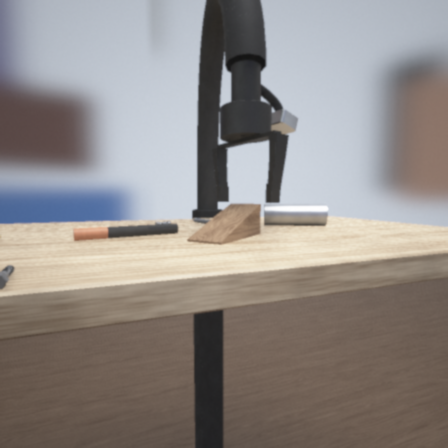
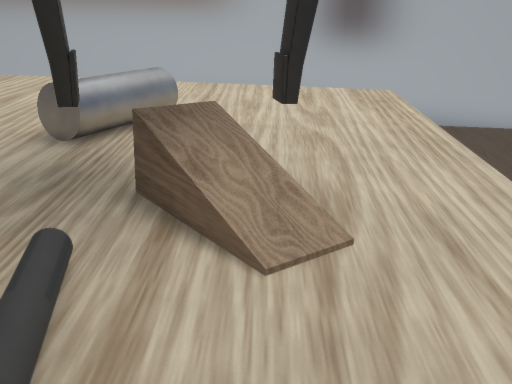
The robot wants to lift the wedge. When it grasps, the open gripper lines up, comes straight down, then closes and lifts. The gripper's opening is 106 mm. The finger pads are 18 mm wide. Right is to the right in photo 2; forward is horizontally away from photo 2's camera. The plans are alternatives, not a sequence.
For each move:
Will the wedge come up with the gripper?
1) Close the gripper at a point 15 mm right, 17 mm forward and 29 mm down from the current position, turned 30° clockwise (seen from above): No
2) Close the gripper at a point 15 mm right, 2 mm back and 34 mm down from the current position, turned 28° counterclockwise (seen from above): Yes
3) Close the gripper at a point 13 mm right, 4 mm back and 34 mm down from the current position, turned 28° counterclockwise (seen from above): Yes
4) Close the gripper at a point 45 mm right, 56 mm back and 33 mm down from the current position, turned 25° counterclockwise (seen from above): Yes
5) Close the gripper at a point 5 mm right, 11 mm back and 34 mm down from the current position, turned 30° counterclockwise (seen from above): Yes
